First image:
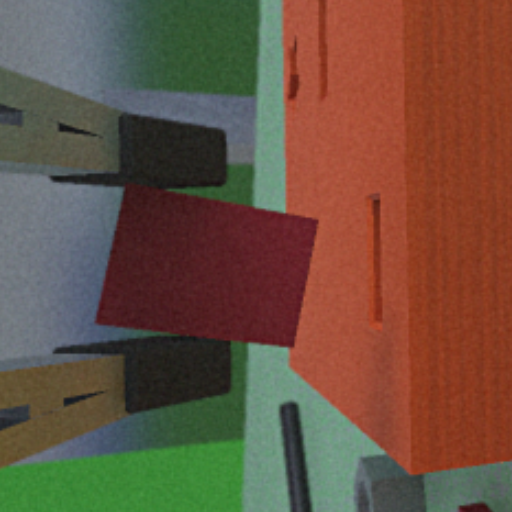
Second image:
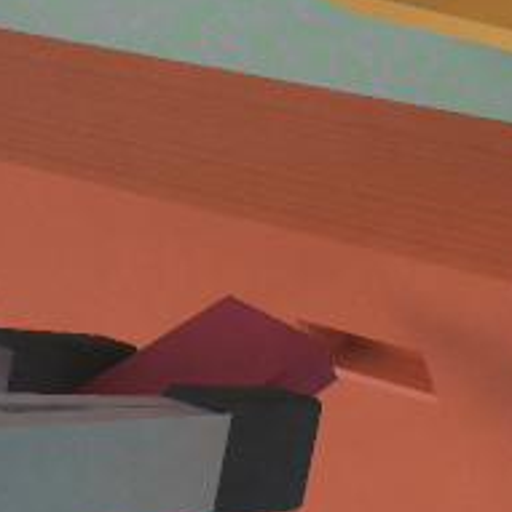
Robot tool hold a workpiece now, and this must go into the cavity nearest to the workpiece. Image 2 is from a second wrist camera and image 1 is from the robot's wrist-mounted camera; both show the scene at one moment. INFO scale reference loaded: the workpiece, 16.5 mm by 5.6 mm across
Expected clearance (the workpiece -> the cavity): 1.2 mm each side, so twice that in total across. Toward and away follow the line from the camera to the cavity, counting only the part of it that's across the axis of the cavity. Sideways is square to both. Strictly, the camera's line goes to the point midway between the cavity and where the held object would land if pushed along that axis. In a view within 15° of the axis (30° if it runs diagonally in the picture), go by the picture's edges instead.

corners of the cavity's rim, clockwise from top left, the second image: (301, 324), (418, 355), (433, 399), (320, 367)
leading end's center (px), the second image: (283, 335)
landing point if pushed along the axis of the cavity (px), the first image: (398, 279)
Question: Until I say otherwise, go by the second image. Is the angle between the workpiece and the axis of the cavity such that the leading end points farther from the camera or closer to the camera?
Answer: closer
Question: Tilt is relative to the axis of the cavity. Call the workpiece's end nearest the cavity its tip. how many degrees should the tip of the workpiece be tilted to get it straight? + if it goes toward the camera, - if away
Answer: -8.0°
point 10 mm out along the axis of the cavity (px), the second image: (320, 410)
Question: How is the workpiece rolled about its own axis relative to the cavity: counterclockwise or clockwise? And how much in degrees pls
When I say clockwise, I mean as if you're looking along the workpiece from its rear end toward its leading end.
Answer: 0.5° counterclockwise
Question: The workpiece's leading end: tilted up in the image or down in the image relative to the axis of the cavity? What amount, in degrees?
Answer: 8.4° down
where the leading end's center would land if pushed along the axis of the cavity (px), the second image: (348, 275)
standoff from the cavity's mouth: 12.1 mm
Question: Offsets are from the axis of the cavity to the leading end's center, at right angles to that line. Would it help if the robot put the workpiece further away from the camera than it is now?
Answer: Yes
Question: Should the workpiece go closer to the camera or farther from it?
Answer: Farther
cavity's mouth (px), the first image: (374, 261)
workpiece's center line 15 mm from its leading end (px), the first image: (172, 262)
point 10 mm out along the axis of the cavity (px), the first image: (303, 263)
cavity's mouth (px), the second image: (367, 361)
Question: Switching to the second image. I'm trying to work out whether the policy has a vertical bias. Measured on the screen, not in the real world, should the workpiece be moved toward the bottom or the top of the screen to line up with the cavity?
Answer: Bottom
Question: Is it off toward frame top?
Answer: Yes
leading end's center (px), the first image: (303, 283)
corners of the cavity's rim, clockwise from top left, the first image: (367, 200), (378, 197), (381, 325), (369, 322)
